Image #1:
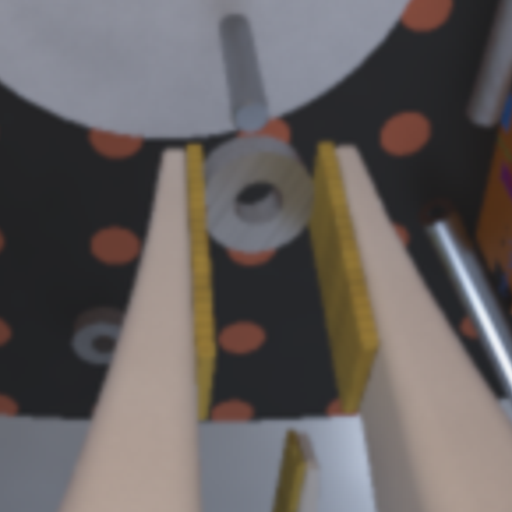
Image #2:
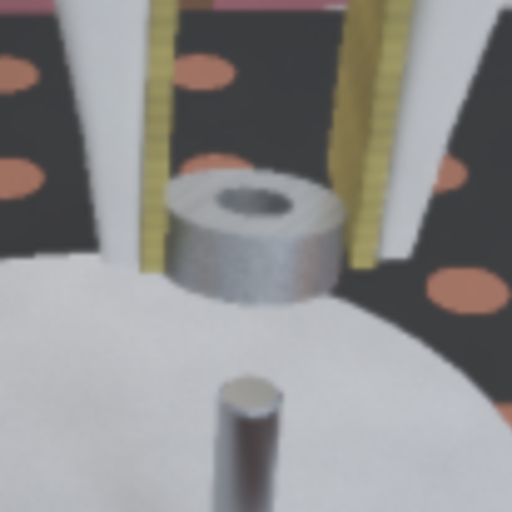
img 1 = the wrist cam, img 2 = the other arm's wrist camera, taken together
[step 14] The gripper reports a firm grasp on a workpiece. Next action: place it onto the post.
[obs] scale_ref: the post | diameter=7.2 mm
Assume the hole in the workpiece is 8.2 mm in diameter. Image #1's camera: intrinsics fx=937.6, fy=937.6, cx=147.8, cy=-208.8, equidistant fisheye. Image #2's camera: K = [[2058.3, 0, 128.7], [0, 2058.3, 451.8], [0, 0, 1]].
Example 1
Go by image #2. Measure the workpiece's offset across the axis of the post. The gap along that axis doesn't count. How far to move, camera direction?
2.5 mm away from the camera.
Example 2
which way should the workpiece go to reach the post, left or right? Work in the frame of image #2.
right
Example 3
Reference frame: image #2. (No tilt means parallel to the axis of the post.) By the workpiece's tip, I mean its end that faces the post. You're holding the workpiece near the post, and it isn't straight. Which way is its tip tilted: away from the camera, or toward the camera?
toward
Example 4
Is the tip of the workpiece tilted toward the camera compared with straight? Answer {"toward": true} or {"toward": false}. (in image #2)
{"toward": true}
